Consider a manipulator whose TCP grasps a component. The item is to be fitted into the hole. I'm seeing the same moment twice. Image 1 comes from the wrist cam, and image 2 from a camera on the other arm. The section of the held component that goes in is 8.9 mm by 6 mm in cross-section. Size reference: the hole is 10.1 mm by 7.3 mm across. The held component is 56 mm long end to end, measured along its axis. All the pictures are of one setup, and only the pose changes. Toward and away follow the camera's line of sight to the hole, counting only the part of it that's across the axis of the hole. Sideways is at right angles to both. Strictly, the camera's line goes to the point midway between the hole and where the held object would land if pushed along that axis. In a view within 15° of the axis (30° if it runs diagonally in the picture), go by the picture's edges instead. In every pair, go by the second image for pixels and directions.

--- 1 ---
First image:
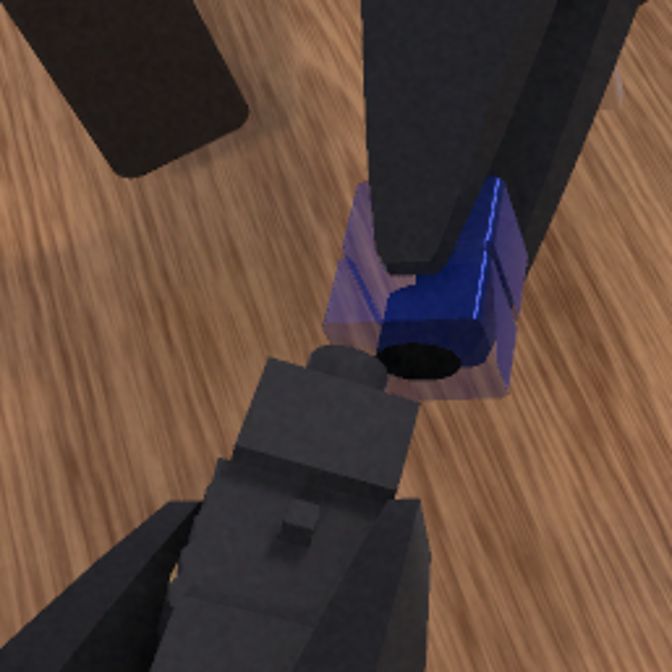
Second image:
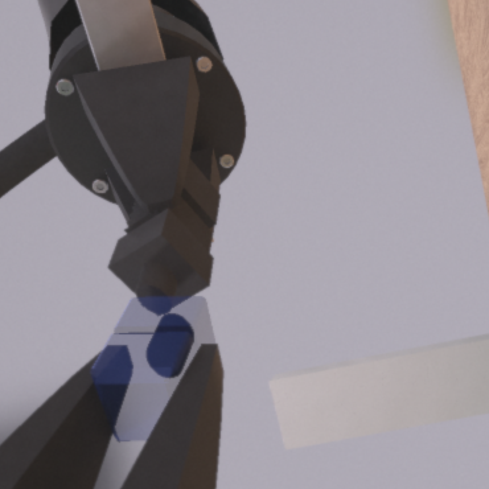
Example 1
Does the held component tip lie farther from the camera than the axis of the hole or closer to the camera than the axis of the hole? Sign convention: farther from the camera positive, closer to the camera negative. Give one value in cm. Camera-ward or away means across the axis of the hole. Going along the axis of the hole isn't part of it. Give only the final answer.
-0.3

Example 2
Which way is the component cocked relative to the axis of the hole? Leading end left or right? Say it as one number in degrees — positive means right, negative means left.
7.1

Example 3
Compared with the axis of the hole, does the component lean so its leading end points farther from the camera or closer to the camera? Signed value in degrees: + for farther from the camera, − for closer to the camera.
-4.3

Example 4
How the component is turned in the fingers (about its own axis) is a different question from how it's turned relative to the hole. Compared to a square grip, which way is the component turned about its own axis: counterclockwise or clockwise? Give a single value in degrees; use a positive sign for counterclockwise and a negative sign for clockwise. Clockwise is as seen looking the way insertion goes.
-25.5
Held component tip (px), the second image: [153, 299]
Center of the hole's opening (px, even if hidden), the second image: [176, 332]
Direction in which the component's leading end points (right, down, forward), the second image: [0.16, 0.57, -0.81]

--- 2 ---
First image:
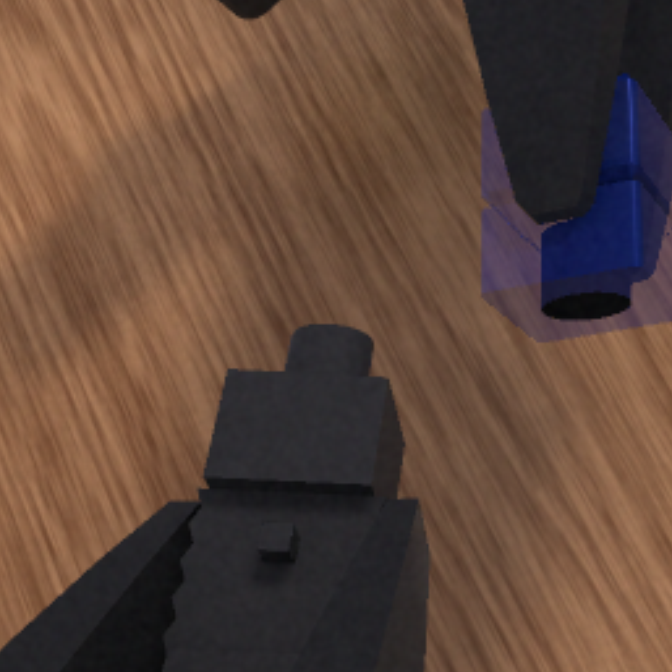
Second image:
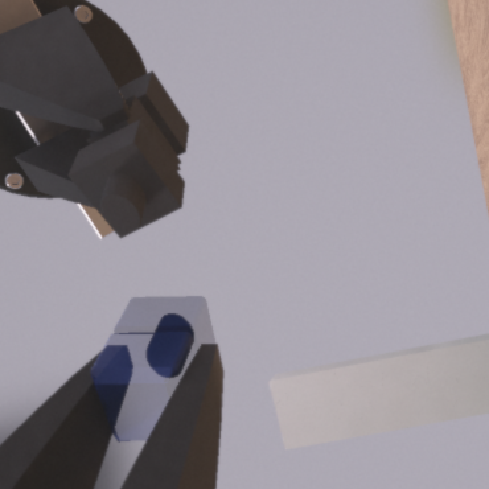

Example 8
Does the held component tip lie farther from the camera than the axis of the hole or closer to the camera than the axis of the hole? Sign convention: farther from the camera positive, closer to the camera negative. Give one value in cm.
-2.0

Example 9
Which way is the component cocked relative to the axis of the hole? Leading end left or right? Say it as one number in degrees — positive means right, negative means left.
9.7

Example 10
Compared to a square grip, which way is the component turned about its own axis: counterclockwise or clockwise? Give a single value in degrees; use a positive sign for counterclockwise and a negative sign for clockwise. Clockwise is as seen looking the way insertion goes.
-7.1
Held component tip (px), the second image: [121, 213]
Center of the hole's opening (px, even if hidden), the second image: [176, 332]
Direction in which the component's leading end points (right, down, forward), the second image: [0.21, 0.57, -0.80]

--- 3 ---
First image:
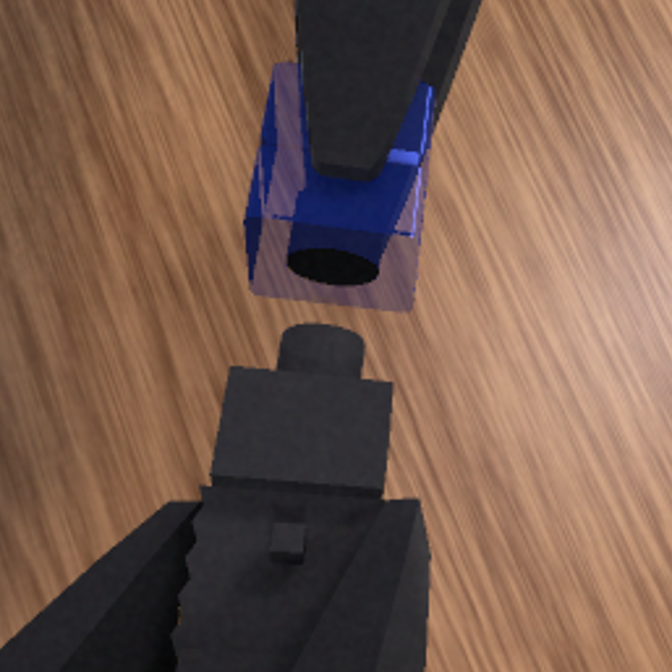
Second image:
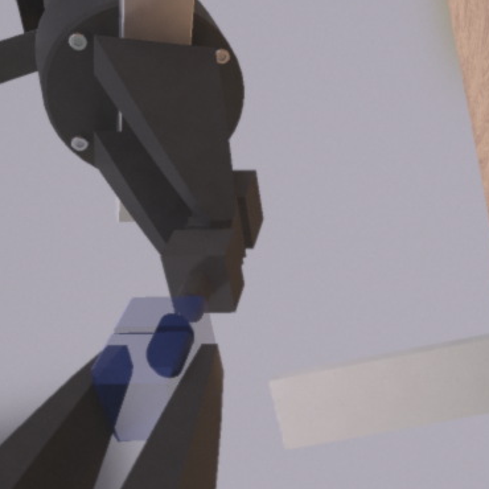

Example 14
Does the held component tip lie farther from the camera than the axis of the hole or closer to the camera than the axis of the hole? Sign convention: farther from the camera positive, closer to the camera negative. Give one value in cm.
0.0

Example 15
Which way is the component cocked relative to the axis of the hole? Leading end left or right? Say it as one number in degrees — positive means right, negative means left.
0.1

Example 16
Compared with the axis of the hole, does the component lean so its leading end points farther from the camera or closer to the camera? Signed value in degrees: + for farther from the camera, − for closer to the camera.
-0.2

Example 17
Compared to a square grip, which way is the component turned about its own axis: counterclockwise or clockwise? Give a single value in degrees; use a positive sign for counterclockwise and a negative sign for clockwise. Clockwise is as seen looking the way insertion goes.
-16.1
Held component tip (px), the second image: [189, 307]
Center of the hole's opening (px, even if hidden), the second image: [176, 332]
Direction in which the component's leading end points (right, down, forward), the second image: [0.01, 0.57, -0.82]

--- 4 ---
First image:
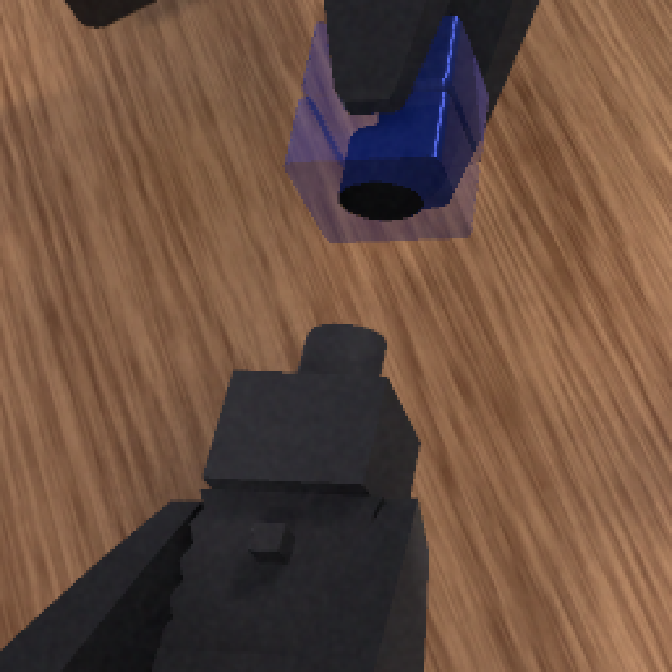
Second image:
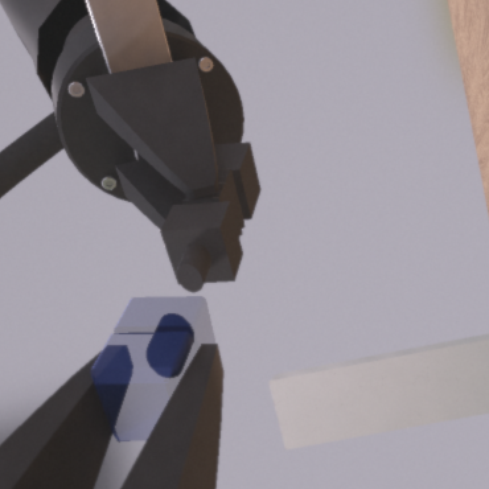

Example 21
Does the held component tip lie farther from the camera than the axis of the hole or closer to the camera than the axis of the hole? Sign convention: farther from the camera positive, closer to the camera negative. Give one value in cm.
0.1

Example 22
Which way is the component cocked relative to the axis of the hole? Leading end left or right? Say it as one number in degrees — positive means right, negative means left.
1.6

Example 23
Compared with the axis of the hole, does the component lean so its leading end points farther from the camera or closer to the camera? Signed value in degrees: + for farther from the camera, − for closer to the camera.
2.8

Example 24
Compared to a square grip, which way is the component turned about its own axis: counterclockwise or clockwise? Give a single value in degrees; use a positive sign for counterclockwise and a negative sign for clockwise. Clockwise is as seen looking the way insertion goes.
0.0
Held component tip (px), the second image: [189, 278]
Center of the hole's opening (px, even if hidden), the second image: [176, 332]
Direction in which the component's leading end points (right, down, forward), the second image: [0.01, 0.62, -0.78]
